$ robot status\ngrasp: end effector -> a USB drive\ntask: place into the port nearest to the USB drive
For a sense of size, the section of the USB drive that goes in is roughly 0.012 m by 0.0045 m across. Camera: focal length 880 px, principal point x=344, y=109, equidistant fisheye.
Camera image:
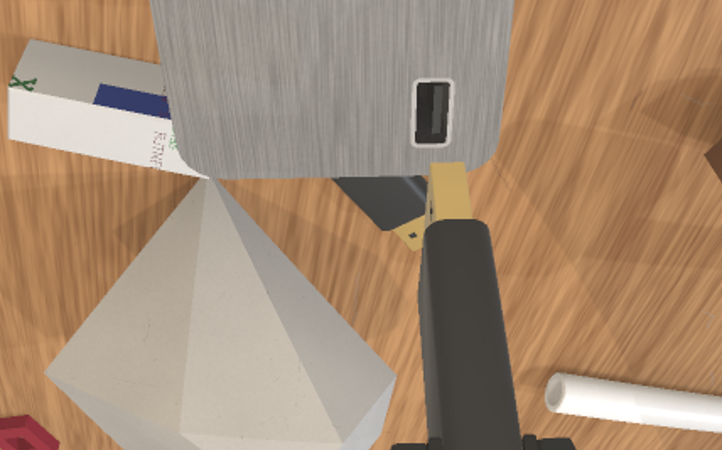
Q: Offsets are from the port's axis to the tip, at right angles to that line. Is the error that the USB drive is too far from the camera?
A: No
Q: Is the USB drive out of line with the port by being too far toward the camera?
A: Yes
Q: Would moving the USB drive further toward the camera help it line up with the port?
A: No
